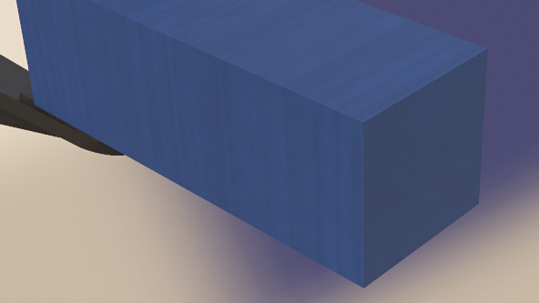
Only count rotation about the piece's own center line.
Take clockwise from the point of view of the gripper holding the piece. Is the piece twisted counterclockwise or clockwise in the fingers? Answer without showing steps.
clockwise

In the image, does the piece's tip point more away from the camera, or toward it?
toward

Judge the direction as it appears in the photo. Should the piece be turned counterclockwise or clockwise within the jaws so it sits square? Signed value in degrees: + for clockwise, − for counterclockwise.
24
